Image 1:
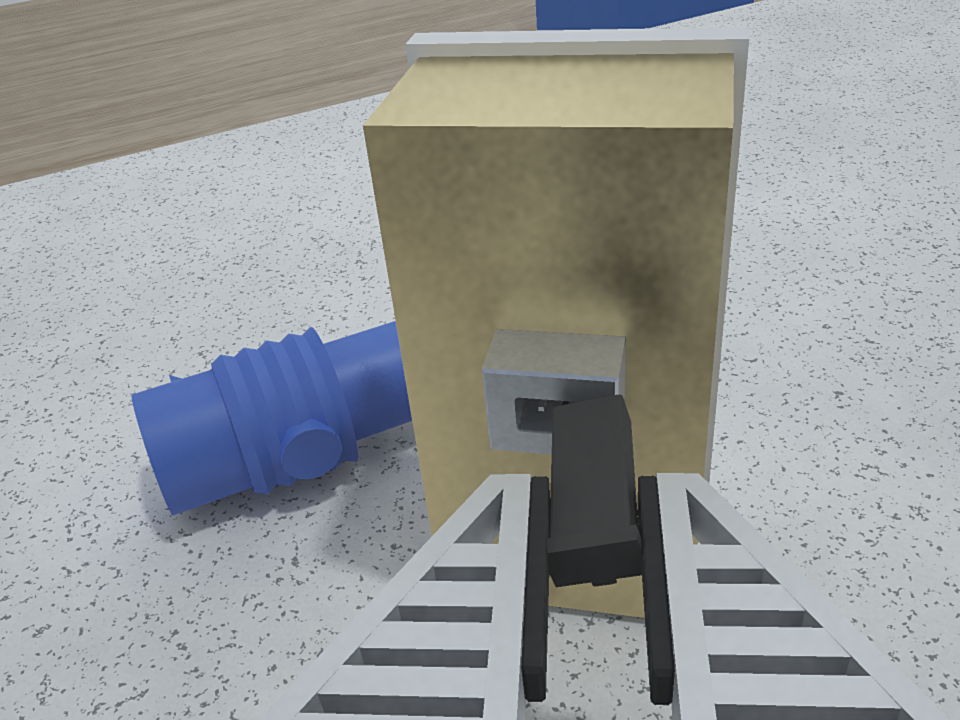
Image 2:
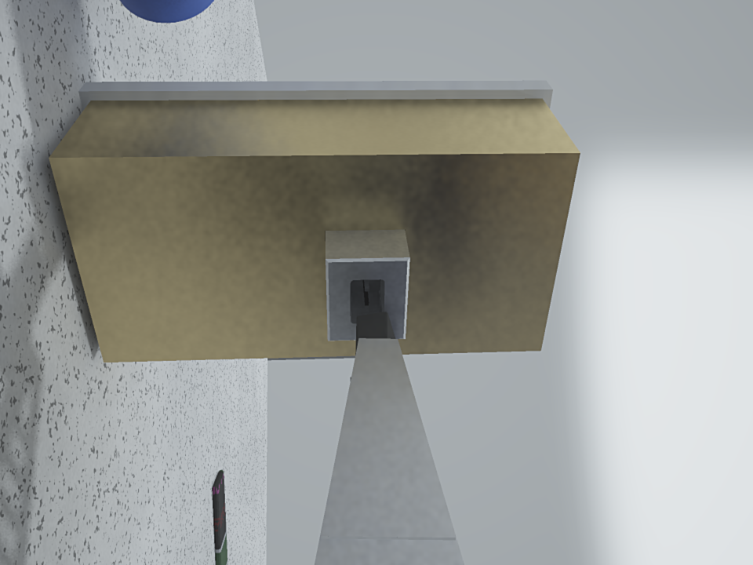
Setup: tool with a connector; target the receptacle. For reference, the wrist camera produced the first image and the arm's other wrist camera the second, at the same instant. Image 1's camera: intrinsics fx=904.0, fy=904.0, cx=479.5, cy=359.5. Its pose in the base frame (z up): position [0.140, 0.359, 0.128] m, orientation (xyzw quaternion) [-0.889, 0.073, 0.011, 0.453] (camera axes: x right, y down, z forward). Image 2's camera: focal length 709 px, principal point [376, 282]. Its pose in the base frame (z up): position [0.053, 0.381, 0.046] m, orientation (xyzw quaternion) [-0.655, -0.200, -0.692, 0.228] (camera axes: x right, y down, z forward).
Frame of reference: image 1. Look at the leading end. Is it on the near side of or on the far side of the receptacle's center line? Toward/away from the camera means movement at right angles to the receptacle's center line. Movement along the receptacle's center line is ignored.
near side
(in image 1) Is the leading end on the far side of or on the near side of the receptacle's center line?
near side
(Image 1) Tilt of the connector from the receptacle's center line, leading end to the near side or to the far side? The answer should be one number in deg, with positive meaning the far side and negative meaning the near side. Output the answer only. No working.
-2
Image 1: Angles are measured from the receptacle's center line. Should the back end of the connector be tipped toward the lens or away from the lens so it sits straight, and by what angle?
Toward the lens, 2°
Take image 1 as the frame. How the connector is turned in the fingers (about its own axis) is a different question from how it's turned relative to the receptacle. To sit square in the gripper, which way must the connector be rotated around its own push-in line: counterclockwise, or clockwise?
It must be rotated clockwise, by 14 degrees.
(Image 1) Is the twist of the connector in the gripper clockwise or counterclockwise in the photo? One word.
counterclockwise
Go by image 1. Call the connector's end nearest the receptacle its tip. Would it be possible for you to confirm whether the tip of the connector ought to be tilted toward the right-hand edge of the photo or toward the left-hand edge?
It ought to be tilted toward the right-hand edge.
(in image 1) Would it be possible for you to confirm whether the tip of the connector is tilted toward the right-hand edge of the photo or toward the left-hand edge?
It is tilted toward the left-hand edge.
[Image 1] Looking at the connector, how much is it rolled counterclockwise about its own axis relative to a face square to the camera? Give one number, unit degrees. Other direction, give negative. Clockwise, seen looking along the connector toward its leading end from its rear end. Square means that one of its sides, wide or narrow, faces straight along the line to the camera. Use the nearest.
14
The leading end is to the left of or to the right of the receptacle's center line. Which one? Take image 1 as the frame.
right
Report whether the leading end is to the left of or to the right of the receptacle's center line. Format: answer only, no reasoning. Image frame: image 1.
right
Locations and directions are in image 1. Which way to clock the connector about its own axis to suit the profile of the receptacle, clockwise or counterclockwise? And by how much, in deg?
14° clockwise
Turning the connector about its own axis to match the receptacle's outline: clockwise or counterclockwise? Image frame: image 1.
clockwise
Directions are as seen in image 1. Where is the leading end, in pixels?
[592, 414]
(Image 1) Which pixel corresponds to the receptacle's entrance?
[550, 417]
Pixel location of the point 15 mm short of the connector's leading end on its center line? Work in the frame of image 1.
[593, 504]
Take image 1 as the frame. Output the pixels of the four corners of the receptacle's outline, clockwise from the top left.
[514, 397], [586, 402], [586, 437], [516, 431]
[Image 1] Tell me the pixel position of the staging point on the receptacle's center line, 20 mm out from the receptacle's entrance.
[522, 530]
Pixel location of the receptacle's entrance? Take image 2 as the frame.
[367, 302]
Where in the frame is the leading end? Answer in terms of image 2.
[377, 330]
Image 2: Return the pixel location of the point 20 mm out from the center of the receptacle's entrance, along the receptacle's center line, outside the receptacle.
[374, 382]
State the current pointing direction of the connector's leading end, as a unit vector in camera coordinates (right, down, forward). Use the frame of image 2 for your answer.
[0.00, -0.68, 0.73]
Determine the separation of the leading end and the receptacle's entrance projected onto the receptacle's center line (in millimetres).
1
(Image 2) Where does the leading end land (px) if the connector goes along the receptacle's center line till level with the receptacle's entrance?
[376, 327]
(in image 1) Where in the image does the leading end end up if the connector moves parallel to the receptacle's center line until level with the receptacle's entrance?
[592, 410]
